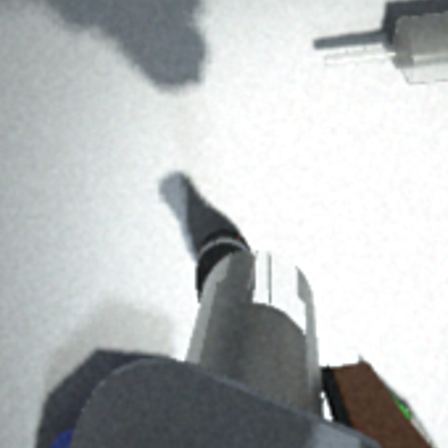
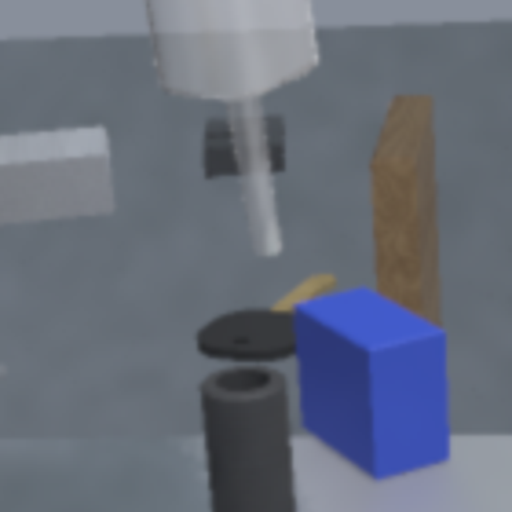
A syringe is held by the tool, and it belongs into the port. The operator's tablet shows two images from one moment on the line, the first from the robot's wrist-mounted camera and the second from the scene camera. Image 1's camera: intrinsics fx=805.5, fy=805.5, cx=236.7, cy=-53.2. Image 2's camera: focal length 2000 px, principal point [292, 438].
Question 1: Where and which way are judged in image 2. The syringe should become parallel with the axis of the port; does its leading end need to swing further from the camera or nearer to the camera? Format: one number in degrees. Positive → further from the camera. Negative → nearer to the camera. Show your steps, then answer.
Leading end at [267, 250]
30 mm back along its center line: [231, 23]
If it were straight, that would be at [250, 20]
The difference has a component of 1.2 px nearer to the camera
At about 1.71 px/mm, that's 1.2 / 1.71 = 0.7 mm
Its back end leans asin(0.7 / 30) = 1° that way, so its leading end points further from the camera
=> -1

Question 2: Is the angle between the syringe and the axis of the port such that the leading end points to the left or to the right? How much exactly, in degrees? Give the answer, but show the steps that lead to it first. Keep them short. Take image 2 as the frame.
Leading end at [267, 250]
30 mm back along its center line: [231, 23]
If it were straight, that would be at [250, 20]
The difference has a component of 19.8 px to the left
At about 8.1 px/mm, that's 19.8 / 8.1 = 2.4 mm
Its back end leans asin(2.4 / 30) = 5° that way, so its leading end points to the right
=> 5 degrees right

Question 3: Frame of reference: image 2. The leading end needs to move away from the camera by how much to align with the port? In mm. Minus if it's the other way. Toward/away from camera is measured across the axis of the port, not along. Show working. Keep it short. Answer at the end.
Image 2: leading end at [267, 250], port at [243, 380]
Image 1: leading end at [262, 257], port at [227, 382]
Let g be the gap along the axis, d the offset away from image 2's camera, and s the offset to the right in image 2
s ≈ 4.3 mm
In image 2 it looks 16.5 mm out along the axis: 0.93 g + 0.37 d = 16.5
In image 1 it looks -22.2 mm out along the axis: 0.44 g - 0.89 d + 0.11 s = -22.2
Solving: g = 6.4 mm, d = 28.6 mm
=> -28.6
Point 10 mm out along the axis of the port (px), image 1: [227, 407]
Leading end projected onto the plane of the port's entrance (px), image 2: [271, 296]
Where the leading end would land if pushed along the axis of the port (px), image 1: [260, 247]
